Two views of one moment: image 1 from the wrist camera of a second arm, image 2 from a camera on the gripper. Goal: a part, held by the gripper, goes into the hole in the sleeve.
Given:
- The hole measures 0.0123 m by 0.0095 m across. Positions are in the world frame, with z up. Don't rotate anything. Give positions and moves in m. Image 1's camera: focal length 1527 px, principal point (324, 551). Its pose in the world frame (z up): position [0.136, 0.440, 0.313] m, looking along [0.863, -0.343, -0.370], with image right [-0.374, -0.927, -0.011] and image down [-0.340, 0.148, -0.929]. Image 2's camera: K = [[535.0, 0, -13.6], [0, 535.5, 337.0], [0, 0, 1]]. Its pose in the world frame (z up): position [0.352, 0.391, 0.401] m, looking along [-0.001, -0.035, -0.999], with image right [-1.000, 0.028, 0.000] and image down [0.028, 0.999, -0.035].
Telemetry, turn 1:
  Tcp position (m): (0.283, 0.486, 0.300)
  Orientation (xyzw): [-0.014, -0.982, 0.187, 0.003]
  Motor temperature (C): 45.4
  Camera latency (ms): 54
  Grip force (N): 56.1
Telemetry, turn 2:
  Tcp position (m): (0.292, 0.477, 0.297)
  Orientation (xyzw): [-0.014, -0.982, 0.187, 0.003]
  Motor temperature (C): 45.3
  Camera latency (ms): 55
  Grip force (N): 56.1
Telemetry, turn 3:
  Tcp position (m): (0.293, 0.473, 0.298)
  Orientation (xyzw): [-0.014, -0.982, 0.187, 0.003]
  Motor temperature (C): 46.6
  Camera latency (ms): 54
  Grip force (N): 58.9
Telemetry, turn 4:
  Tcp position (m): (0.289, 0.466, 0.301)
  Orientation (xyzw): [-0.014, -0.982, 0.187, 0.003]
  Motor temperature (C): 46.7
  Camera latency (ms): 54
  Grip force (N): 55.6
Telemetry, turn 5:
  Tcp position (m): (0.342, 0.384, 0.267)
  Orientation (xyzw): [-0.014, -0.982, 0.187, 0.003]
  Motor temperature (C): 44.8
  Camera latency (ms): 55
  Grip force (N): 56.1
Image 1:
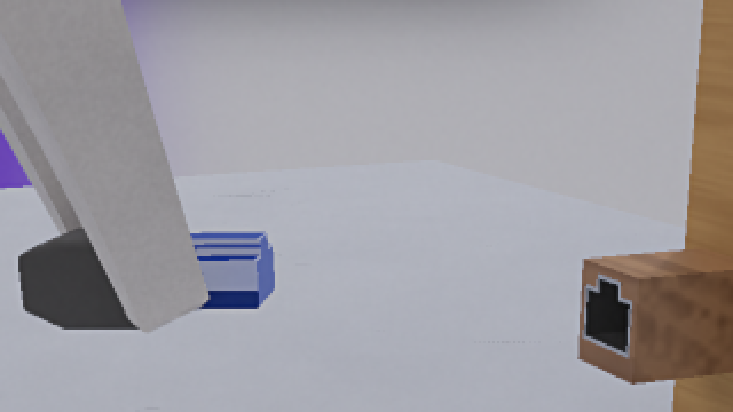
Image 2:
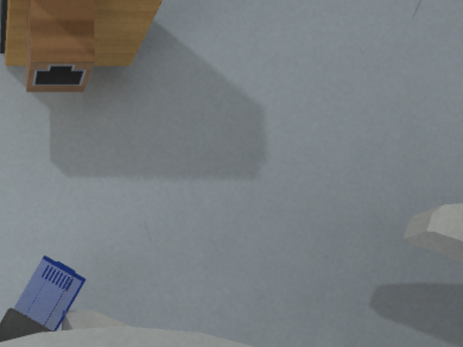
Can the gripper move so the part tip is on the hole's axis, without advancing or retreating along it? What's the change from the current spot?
(-0.001, 0.000, -0.011)
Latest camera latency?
55 ms
